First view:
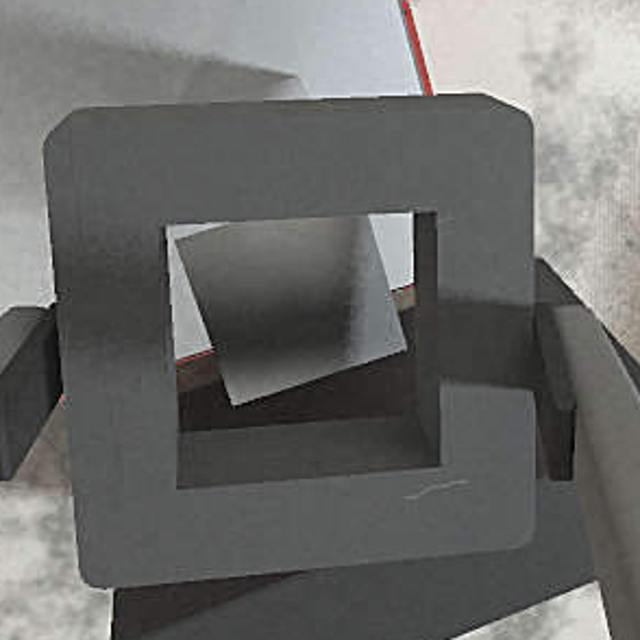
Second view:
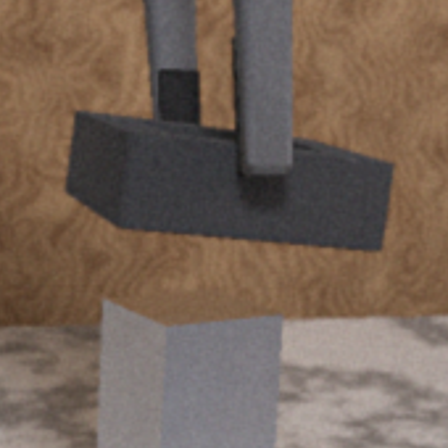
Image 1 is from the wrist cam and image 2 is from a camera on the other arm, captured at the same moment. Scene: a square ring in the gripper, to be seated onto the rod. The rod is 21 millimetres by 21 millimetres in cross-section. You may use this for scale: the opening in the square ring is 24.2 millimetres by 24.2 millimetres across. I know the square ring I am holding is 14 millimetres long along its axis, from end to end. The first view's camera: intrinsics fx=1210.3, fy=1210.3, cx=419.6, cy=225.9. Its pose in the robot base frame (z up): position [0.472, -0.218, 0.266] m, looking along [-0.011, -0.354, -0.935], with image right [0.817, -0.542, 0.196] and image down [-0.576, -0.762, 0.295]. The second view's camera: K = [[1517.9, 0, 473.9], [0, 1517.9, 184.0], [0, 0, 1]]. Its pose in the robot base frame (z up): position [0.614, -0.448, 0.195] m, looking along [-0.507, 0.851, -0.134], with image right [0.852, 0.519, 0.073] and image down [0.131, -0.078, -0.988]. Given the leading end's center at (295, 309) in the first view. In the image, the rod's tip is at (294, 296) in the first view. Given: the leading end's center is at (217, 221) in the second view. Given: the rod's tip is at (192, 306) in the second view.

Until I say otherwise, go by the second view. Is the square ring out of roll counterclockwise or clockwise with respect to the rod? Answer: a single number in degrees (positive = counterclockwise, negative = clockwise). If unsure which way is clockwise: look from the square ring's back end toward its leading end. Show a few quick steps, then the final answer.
Across its leading end, its midline runs from (87, 208) to (338, 233)
Matched to the rod, that would run from (98, 214) to (324, 227)
So it's rolled about 15° clockwise
So: -15

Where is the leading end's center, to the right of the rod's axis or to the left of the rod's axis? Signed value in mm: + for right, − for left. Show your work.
Leading end at (217, 221), rod at (192, 306)
Gap along the axis ≈ 13.7 mm
Pushed straight on, it lands at (213, 304)
Its miss has a component of 20.8 px right
Scale that way ≈ 6.27 px/mm
Offset = 20.8 / 6.27 = 3.3 mm
So: 3.3

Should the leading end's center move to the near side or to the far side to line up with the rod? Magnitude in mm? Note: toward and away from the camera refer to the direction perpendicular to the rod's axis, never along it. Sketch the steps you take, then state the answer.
The second view: leading end at (217, 221), rod at (192, 306)
The first view: leading end at (295, 309), rod at (294, 296)
Let g be the gap along the axis, d the offset away from the second view's camera, and s the offset to the right in the second view
s ≈ 3.3 mm
In the second view it looks 13.8 mm out along the axis: 0.97 g + 0.22 d = 13.8
In the first view it looks -0.3 mm across the axis (right is positive): -0.88 d + 0.48 s = -0.3
Solving: g = 13.7 mm, d = 2.1 mm
So: 2.1 mm to the near side

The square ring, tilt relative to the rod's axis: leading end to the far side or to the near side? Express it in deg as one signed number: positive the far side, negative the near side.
-3
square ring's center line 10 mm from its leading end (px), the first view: (302, 338)
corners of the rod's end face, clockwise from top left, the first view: (173, 240), (358, 182), (407, 348), (232, 406)
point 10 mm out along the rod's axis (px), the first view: (304, 329)
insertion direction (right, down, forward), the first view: [-0.20, -0.29, 0.94]
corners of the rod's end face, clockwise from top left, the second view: (103, 298), (216, 288), (283, 314), (166, 326)
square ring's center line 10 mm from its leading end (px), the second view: (226, 160)
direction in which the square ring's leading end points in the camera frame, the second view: [-0.15, 0.99, 0.06]
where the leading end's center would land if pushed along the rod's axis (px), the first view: (282, 265)

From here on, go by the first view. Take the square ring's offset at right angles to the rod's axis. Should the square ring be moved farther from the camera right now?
Yes

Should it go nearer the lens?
No
